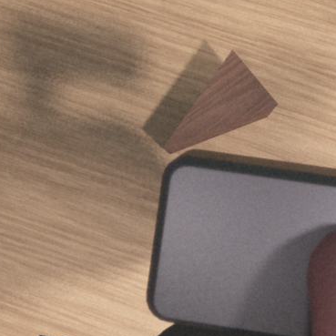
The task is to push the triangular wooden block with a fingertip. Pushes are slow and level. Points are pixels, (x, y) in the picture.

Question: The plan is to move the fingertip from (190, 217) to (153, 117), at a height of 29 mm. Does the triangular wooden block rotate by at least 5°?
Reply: Yes
